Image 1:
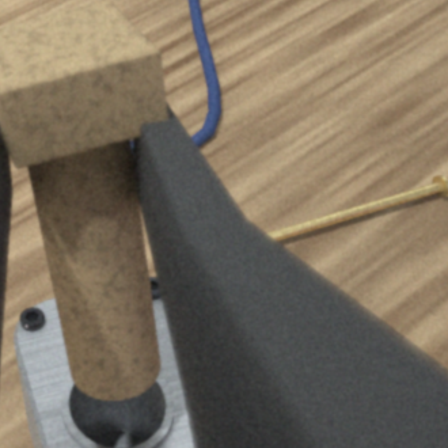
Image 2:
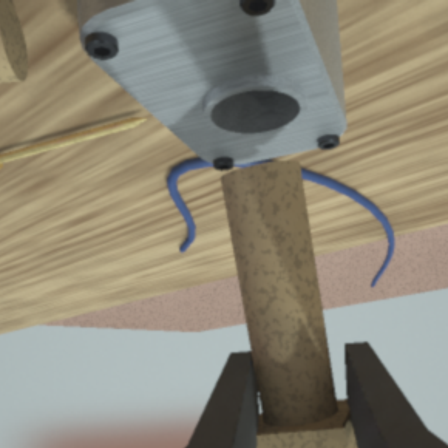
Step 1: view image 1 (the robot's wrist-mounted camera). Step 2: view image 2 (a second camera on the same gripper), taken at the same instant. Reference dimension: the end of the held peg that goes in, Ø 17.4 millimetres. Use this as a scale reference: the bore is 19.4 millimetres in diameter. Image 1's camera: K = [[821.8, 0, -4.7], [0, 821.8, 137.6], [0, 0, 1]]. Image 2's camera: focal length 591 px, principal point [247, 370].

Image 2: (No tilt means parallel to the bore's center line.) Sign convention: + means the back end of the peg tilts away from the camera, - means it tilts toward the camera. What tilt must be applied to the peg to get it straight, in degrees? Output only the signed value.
-12.0

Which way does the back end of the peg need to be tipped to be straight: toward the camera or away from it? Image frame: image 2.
The back end needs to be tipped toward the camera.

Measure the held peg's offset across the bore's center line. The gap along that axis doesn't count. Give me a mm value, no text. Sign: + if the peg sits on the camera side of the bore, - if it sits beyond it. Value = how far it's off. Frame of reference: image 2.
-0.7

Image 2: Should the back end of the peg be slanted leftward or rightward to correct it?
It should be slanted leftward.
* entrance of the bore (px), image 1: [116, 403]
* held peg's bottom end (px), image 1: [115, 365]
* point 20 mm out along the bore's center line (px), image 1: [114, 345]
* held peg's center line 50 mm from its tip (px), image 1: [76, 142]
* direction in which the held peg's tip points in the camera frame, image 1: [0.19, 0.86, 0.48]
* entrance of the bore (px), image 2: [255, 113]
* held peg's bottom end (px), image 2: [260, 170]
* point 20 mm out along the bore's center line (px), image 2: [262, 205]
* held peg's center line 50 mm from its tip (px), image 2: [297, 394]
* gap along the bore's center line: 12.3 mm
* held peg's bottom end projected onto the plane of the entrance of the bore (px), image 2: [255, 114]
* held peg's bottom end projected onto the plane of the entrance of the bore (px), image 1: [116, 399]
